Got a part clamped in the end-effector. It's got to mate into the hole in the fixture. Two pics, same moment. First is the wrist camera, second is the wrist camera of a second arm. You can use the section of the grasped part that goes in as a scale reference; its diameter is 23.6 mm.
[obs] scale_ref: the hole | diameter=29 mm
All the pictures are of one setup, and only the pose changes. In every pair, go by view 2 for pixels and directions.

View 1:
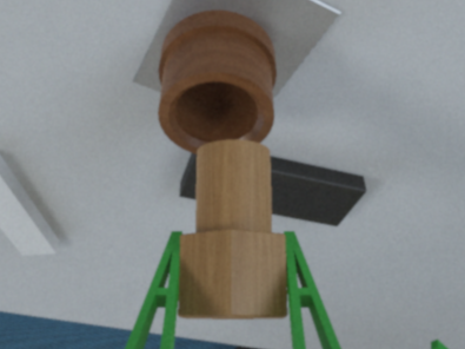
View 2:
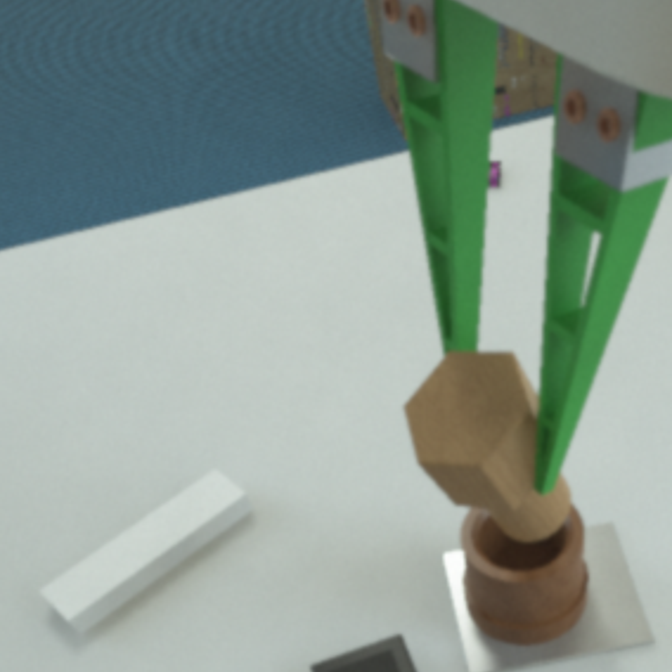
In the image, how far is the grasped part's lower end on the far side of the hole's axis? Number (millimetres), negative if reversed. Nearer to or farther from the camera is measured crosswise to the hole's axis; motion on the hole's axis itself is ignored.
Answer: -4.4

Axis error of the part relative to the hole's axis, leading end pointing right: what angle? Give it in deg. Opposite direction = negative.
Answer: 18

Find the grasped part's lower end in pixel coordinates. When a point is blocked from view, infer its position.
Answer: (533, 504)

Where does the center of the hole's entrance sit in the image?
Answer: (522, 532)

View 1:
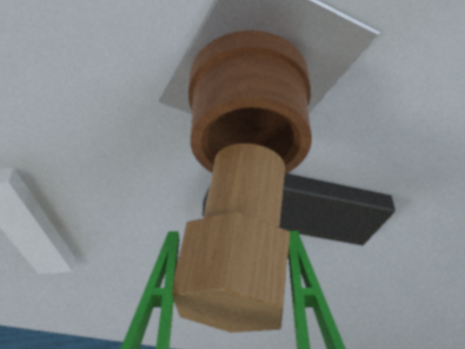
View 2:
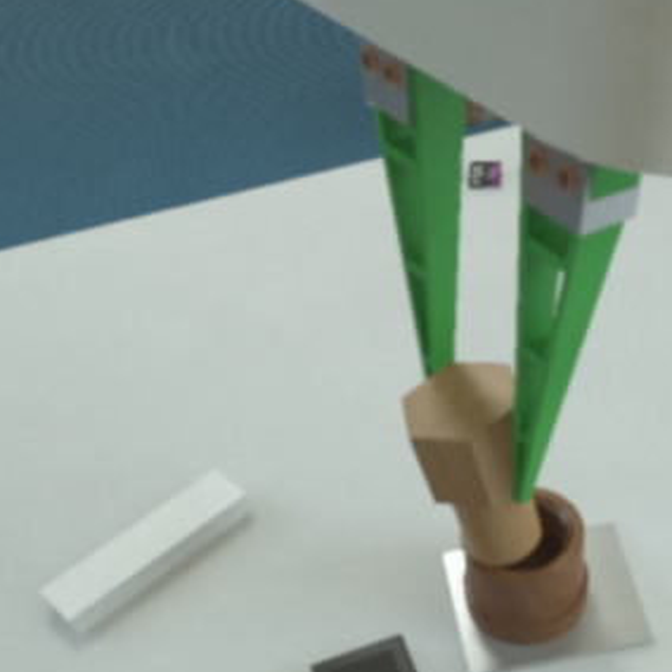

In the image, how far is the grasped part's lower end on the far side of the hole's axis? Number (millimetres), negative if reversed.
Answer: -4.0

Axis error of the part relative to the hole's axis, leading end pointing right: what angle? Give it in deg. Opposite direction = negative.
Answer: 9

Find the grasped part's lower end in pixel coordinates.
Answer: (503, 536)

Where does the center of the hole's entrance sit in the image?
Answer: (522, 532)

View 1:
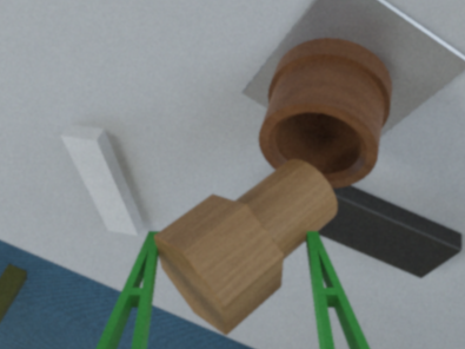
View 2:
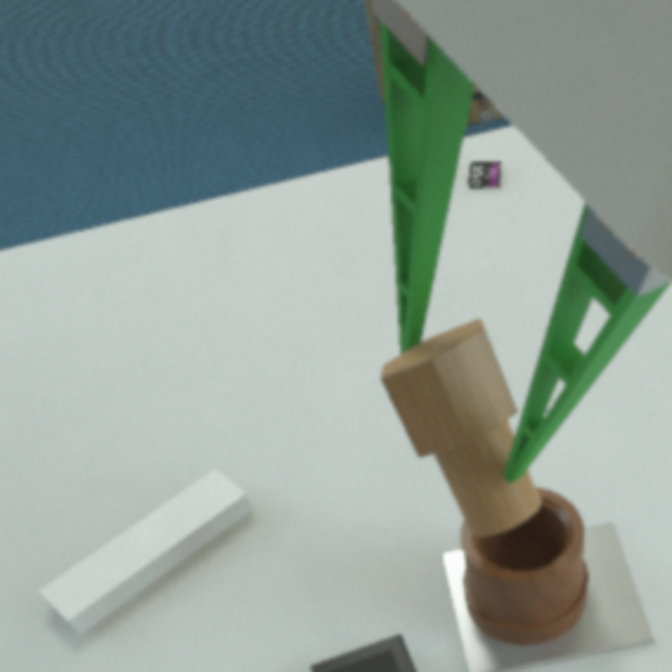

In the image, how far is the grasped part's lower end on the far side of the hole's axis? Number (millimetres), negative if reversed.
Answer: -4.3

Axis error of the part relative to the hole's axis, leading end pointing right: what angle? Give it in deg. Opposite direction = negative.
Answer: 18

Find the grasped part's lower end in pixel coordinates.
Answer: (505, 515)

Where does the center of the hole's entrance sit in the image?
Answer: (522, 532)

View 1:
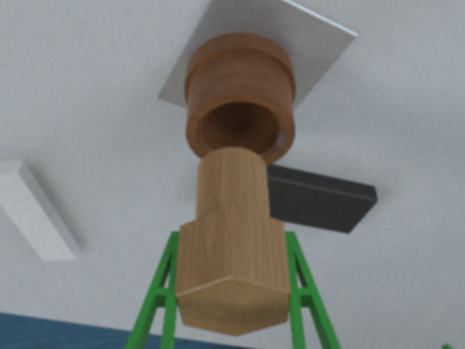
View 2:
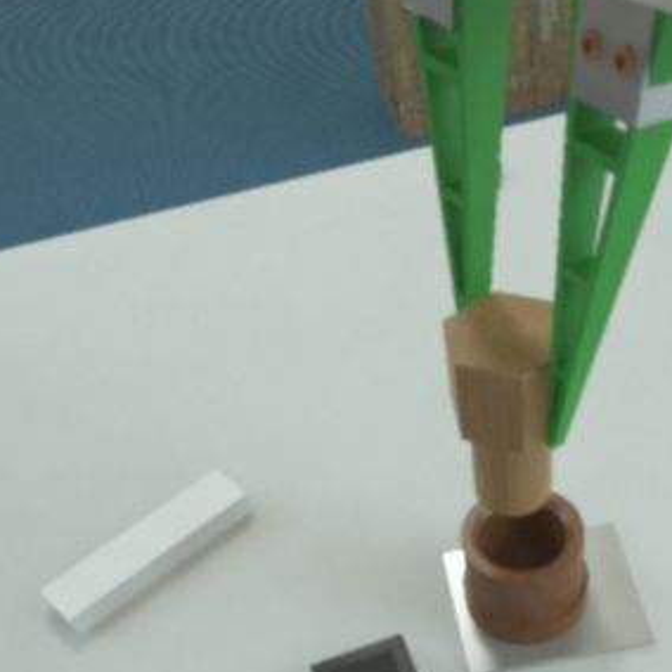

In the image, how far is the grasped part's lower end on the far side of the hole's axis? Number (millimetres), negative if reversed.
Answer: 2.6

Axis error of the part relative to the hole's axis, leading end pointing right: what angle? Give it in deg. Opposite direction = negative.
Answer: -2

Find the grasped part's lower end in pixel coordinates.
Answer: (513, 486)

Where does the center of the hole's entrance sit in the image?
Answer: (522, 532)

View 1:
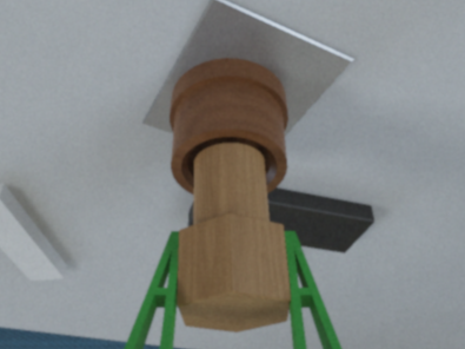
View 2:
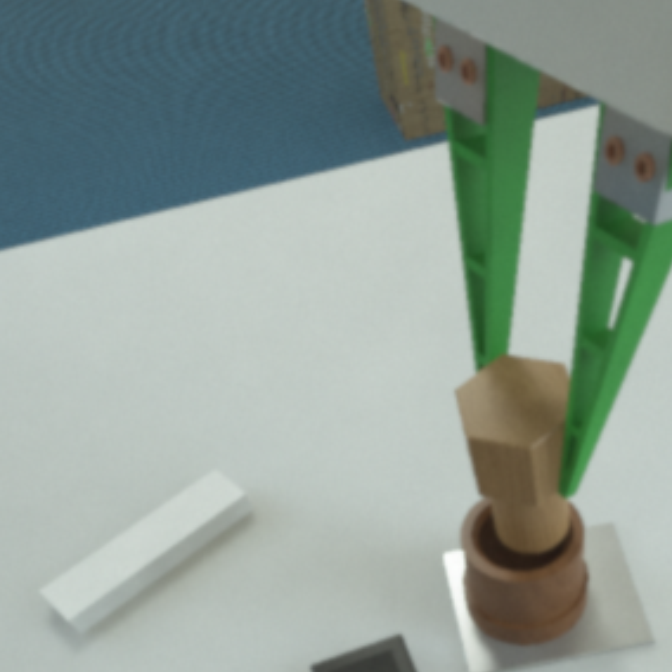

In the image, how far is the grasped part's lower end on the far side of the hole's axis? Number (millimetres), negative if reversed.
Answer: 2.6

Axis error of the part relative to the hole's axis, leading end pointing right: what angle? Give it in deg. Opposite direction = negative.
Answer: 3

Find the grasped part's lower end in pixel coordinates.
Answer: (532, 522)

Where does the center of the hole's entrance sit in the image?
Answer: (522, 532)

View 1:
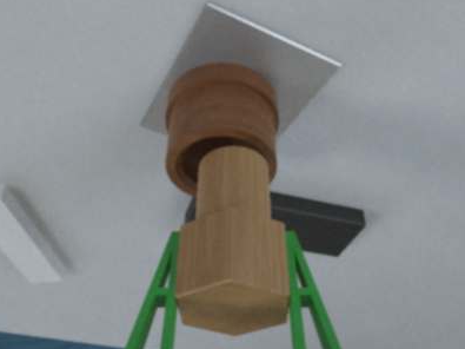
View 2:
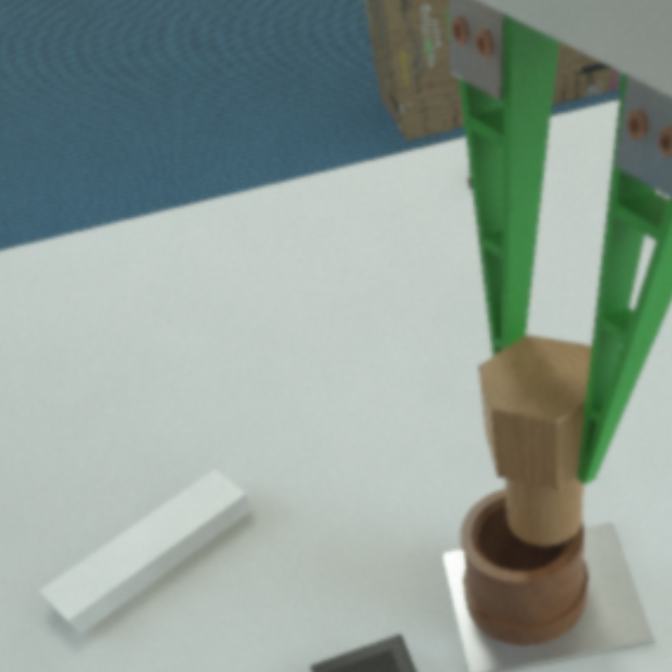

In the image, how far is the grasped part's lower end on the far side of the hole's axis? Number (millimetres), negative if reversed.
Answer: 0.5

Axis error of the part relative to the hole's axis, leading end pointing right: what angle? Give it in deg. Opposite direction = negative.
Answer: 0

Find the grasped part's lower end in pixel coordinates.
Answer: (545, 516)

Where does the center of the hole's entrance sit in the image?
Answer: (522, 532)
